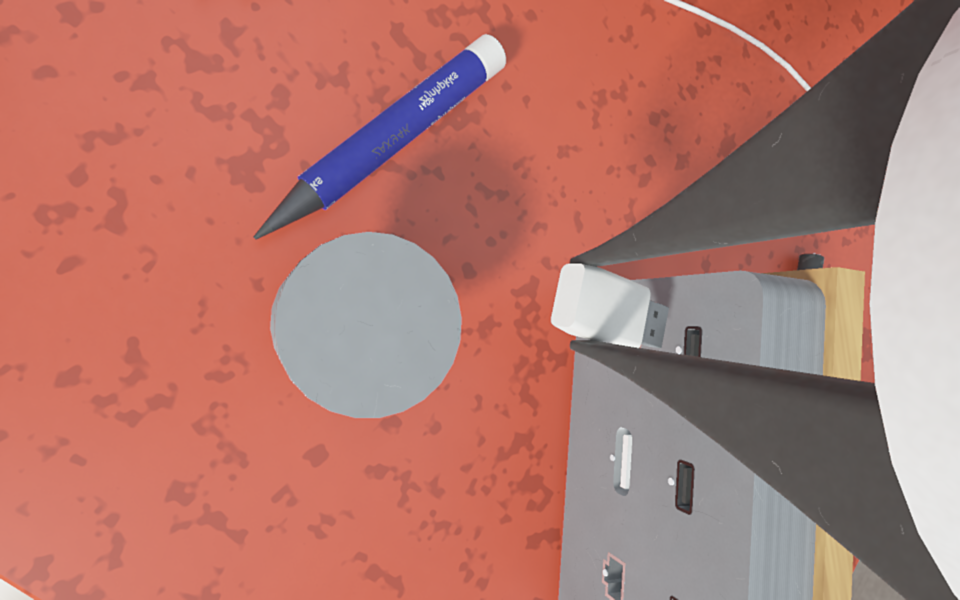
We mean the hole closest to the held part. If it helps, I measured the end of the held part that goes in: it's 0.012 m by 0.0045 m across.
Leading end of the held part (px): [659, 327]
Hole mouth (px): [692, 351]
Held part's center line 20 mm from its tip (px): [615, 311]
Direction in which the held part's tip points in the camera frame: [0.78, 0.23, 0.58]
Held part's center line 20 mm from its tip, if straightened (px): [600, 322]
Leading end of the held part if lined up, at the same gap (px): [667, 349]
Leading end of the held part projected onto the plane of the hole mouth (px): [683, 329]
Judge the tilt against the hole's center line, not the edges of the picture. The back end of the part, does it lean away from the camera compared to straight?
No
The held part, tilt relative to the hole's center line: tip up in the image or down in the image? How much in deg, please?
9° down
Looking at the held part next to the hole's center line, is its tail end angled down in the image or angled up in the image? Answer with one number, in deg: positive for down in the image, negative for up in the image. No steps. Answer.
-9
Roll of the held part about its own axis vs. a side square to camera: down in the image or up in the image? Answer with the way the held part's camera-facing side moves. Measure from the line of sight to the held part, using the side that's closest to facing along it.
Up
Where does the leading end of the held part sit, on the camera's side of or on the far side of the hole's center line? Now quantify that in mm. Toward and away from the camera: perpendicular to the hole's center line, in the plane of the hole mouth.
4.1 mm to the far side
